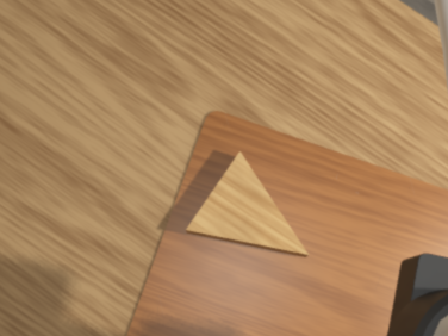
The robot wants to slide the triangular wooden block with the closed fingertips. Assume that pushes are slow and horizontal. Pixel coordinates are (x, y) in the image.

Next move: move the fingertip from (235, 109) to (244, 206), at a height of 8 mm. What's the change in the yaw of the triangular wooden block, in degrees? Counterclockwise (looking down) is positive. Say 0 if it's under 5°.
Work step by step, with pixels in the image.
In the image, it goes mostly down.
The center of mass is at (244, 213).
The push's line passes through the center of mass.
Pushing down, through the center of mass, slides it with almost no turn.
Answer: 0
